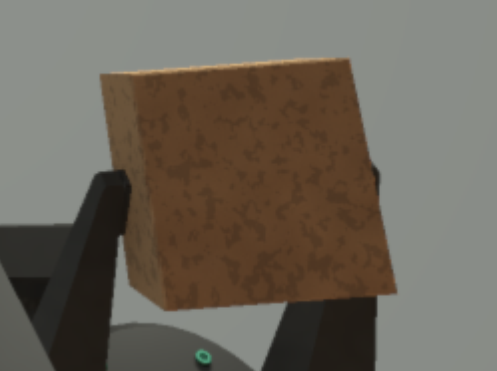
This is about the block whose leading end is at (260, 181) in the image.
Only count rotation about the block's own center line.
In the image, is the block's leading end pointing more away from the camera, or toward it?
toward
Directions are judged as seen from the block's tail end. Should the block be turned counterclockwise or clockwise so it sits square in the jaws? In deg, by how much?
0 degrees
